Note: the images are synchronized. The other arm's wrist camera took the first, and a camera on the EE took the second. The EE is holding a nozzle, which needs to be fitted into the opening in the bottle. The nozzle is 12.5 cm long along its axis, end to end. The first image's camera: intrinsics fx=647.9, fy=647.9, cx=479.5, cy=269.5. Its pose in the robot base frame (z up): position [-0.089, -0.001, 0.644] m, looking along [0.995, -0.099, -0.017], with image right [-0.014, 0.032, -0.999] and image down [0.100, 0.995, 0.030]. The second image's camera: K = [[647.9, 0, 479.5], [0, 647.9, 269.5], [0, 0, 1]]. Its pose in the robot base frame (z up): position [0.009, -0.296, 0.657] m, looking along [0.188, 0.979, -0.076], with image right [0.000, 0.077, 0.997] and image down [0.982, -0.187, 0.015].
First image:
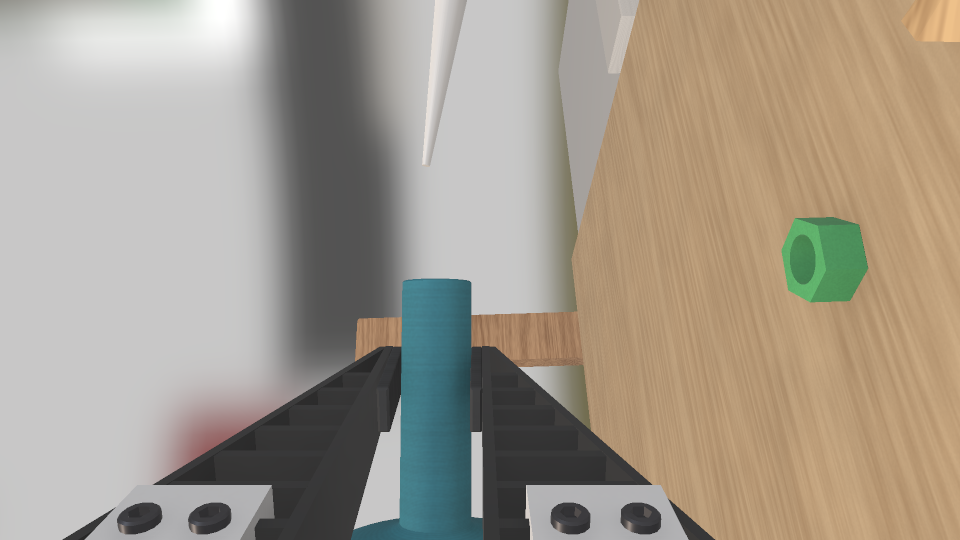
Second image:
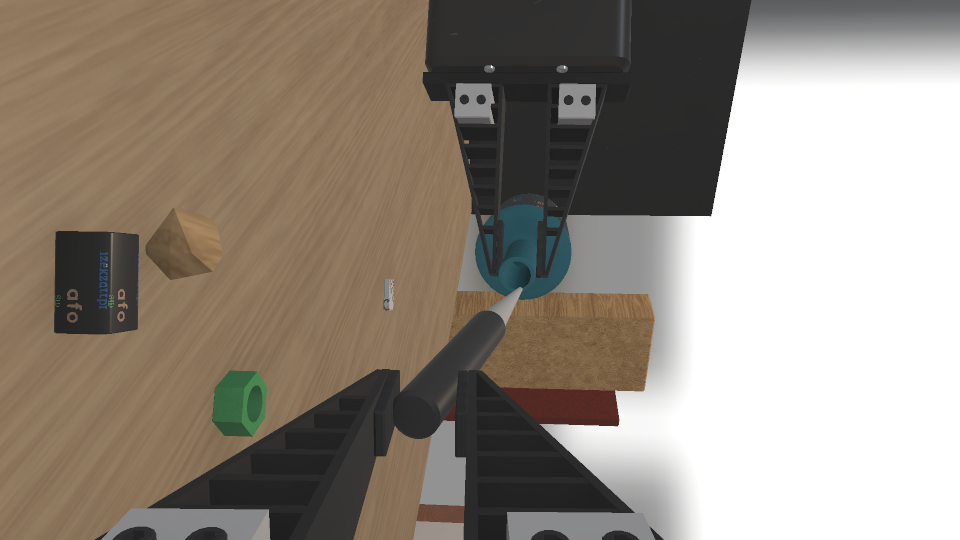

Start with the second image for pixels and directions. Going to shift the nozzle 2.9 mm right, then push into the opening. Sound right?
Not yet. That move goes the wrong way. Swing the nozzle's rear end 8° right, pivoting on its tip. Move the nozzle 2.9 mm left. Then push it straight in.

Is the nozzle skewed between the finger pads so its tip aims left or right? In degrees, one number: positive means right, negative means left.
15
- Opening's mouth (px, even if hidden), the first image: [437, 281]
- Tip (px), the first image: [426, 165]
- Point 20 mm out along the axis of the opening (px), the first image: [437, 198]
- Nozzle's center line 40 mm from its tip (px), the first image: [449, 10]
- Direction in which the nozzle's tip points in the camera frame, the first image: [-0.14, 0.98, -0.11]
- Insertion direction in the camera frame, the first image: [0.00, 1.00, -0.10]
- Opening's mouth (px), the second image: [516, 275]
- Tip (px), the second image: [520, 289]
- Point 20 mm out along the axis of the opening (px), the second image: [514, 284]
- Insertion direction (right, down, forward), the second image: [0.11, -0.19, 0.98]
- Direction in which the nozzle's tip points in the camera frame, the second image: [0.24, -0.19, 0.95]
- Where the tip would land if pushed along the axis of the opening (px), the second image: [523, 275]
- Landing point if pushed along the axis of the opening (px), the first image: [425, 281]

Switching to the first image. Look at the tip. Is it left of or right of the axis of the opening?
Left

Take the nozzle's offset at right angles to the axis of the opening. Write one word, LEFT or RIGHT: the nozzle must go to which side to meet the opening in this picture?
RIGHT

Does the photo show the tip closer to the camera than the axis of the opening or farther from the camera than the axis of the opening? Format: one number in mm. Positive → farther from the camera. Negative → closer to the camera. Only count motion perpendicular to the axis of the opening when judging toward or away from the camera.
0.2
